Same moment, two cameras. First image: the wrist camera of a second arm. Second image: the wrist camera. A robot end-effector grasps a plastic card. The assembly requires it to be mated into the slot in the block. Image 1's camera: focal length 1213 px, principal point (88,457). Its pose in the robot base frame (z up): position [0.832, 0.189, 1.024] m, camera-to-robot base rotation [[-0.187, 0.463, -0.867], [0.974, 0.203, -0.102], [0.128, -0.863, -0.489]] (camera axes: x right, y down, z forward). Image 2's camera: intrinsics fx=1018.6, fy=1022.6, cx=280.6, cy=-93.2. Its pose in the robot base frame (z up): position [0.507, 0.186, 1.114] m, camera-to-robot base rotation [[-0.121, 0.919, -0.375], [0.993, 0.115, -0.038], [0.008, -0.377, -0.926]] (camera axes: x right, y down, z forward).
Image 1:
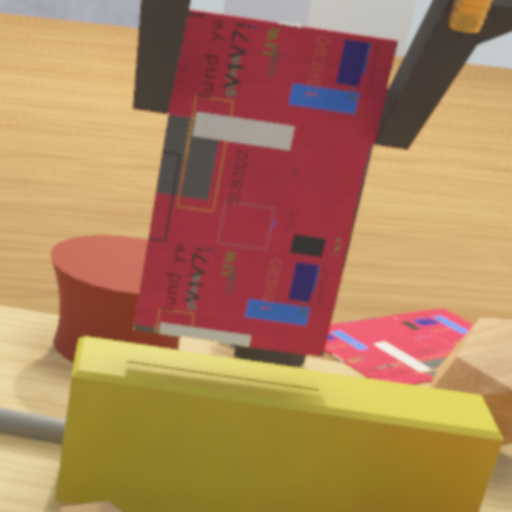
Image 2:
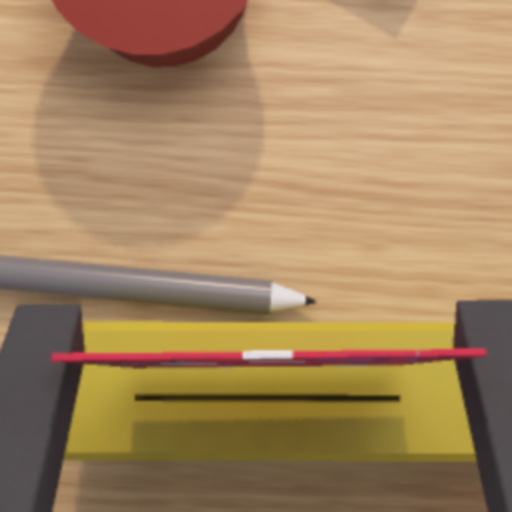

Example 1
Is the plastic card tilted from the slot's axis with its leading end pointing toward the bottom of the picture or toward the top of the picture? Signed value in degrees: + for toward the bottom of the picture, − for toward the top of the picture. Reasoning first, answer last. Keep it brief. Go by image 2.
Leading end at (269,364)
50 mm back along its center line: (269,360)
If it were straight, that would be at (268,376)
The difference has a component of 16.5 px toward the top of the picture
At about 7.07 px/mm, that's 16.5 / 7.07 = 2.3 mm
Its back end leans asin(2.3 / 50) = 3° that way, so its leading end points toward the bottom of the picture
Answer: +3
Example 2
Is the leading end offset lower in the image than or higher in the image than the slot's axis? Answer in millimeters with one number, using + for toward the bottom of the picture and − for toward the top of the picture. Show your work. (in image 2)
Leading end at (269,364), slot at (267,398)
Gap along the axis ≈ 7.2 mm
Pushed straight in, it lands at (269,363)
Its miss has a component of 34.9 px toward the top of the picture
Scale that way ≈ 5.36 px/mm
Offset = 34.9 / 5.36 = 6.5 mm
Answer: -6.5
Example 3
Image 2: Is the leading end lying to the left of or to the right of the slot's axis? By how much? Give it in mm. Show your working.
Leading end at (269,364), slot at (267,398)
Gap along the axis ≈ 7.2 mm
Pushed straight in, it lands at (269,363)
Its miss has a component of 1.8 px right
Scale that way ≈ 4.85 px/mm
Offset = 1.8 / 4.85 = 0.4 mm
Answer: right, 0.4 mm
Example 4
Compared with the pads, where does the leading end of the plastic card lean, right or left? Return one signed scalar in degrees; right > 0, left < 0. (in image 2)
0
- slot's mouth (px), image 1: (222,375)
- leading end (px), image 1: (228,343)
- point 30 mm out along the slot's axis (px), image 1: (243,275)
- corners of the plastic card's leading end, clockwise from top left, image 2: (141,363), (396,360), (396,365), (141,368)
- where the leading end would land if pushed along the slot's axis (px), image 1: (223,366)
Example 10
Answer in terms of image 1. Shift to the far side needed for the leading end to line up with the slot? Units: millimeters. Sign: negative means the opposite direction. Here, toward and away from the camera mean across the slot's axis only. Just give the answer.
-6.5
